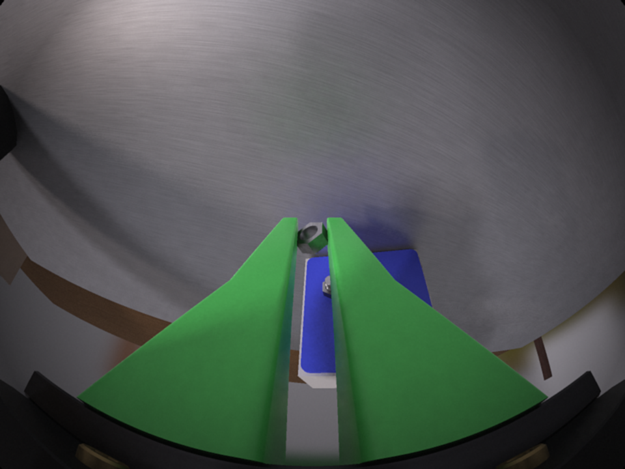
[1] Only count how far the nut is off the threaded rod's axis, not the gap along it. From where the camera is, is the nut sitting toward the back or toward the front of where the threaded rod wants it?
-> front
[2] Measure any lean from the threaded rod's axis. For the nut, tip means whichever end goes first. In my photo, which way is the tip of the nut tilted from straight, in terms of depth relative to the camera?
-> Toward the camera
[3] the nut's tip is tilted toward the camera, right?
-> yes
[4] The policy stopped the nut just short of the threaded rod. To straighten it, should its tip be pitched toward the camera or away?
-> Its tip should be pitched away from the camera.
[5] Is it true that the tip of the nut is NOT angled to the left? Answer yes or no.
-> yes
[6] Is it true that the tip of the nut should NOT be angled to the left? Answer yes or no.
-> no
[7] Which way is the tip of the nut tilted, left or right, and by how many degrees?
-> Right, 17.6 degrees
